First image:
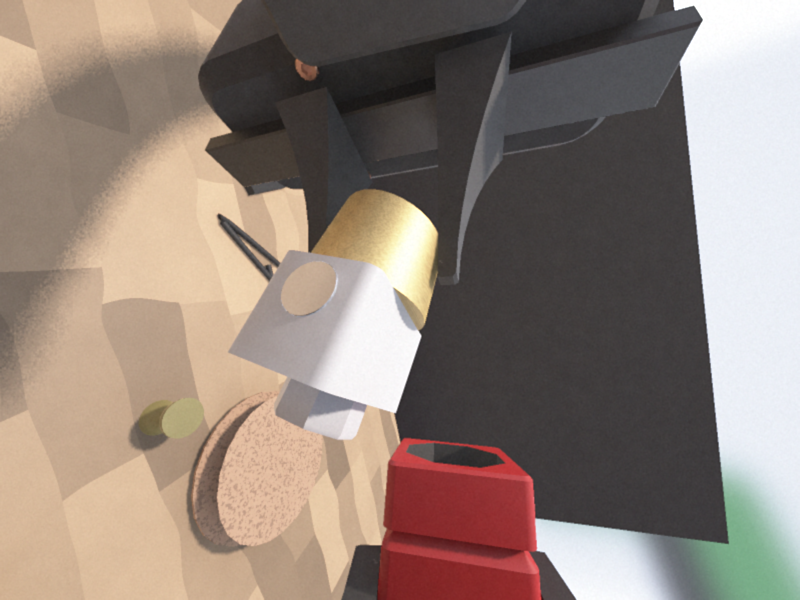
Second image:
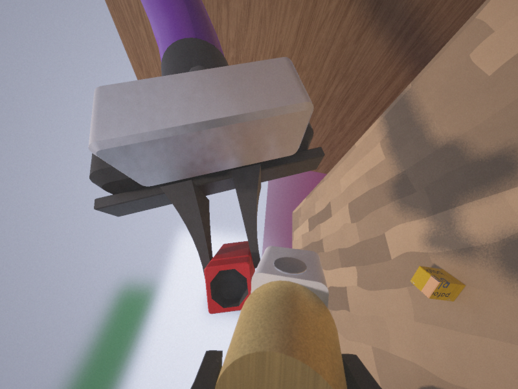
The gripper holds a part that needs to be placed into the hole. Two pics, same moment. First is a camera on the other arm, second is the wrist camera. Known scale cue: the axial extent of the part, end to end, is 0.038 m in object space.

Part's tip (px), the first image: [312, 424]
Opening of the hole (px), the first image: [453, 453]
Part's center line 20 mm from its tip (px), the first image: [361, 313]
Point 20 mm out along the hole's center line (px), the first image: [454, 321]
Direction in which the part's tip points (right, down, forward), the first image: [-0.34, 0.87, -0.35]
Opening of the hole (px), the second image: [229, 288]
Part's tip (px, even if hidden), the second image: [290, 282]
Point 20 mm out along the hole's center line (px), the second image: [216, 328]
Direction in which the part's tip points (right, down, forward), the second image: [0.22, -0.09, 0.97]
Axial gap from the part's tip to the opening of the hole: 2.0 mm
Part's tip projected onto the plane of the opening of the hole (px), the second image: [289, 280]
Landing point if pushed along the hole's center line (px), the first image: [310, 437]
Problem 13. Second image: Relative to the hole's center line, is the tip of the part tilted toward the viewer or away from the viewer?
Toward
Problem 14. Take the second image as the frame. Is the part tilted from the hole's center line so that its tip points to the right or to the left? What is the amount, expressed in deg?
14° right
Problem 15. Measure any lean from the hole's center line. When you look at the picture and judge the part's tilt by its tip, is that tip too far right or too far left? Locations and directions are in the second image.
The tip is too far right.
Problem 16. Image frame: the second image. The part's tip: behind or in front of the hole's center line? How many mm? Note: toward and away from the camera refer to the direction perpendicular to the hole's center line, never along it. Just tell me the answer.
1.8 mm in front
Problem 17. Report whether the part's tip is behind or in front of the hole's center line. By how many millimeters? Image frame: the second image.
1.8 mm in front
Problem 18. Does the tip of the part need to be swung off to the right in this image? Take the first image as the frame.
Yes.
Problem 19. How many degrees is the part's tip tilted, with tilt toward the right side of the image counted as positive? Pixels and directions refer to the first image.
-16°
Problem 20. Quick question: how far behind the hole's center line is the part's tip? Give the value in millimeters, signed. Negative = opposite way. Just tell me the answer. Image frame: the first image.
3.8
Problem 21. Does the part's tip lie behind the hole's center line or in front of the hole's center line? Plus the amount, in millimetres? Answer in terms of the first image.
3.8 mm behind
